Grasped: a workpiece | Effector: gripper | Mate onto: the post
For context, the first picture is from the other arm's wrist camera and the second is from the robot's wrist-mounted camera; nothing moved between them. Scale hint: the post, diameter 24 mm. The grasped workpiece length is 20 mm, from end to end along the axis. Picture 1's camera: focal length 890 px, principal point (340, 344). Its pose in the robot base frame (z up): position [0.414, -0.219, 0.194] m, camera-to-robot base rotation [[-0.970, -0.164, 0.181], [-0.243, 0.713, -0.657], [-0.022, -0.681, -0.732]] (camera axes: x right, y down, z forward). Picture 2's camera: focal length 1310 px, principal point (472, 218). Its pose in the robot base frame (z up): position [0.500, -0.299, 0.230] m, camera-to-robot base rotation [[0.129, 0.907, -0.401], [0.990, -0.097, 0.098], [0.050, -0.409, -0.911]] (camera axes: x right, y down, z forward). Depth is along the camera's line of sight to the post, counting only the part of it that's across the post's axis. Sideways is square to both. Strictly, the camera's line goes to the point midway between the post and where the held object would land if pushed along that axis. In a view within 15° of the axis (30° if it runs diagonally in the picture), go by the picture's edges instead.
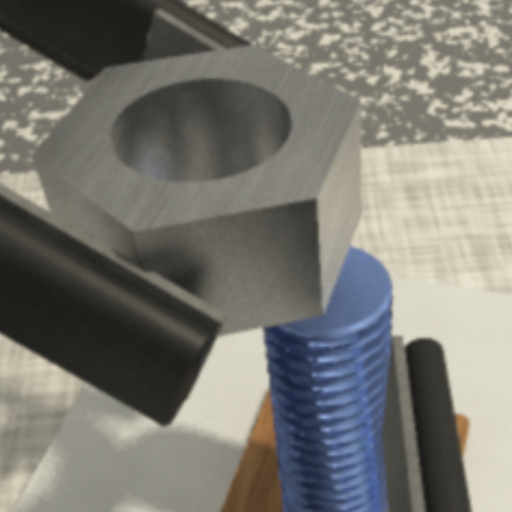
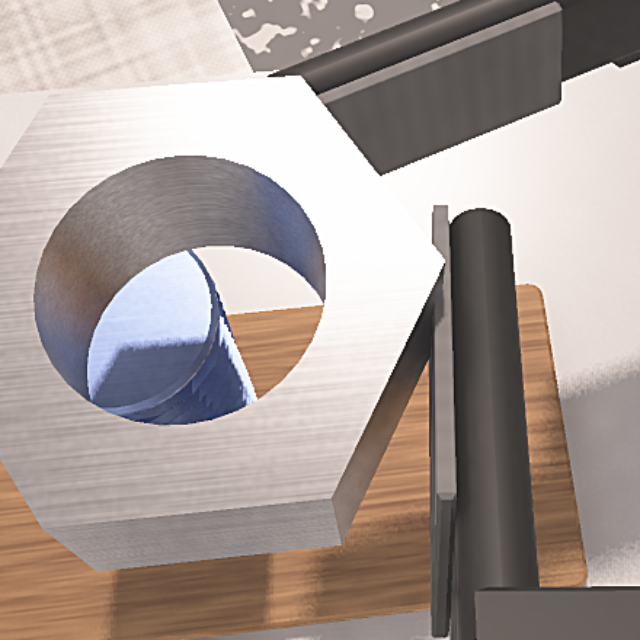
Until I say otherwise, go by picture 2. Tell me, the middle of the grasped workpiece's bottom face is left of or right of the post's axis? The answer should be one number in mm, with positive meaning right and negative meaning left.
6.9
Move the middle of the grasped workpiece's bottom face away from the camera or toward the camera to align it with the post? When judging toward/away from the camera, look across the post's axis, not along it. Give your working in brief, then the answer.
Picture 2: leading end at (213, 359), post at (113, 314)
Picture 1: leading end at (219, 244), post at (325, 284)
Let g be the gap along the axis, d the offset away from picture 2's camera, and s the offset to the right in picture 2
s ≈ 6.9 mm
In picture 2 it looks -8.6 mm out along the axis: 0.4 g + 0.92 d - 0.05 s = -8.6
In picture 1 it looks 6.7 mm out along the axis: 0.73 g + 0.07 d - 0.68 s = 6.7
Solving: g = 17.2 mm, d = -16.4 mm
Answer: Away
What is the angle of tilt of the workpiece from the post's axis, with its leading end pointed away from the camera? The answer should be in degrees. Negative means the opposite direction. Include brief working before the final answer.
If it were straight, the workpiece would be seen about 20° from end-on
It's seen about 20° from end-on
Its top leans 20 - 20 = 0°
Answer: 0
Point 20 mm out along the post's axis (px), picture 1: (320, 189)
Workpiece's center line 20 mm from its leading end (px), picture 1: (201, 129)
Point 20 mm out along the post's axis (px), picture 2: (73, 245)
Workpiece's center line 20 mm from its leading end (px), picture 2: (182, 285)
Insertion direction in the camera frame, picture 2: [-0.05, 0.41, 0.91]
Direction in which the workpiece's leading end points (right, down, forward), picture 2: [-0.05, 0.41, 0.91]
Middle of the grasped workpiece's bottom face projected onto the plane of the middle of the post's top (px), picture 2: (233, 408)
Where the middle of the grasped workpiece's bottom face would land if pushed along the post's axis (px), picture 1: (232, 324)
